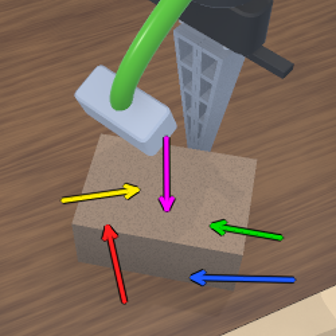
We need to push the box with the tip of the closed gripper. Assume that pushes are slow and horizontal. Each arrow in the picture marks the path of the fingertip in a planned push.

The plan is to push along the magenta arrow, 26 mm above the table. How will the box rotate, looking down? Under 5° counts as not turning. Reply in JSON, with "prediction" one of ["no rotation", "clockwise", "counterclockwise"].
{"prediction": "no rotation"}
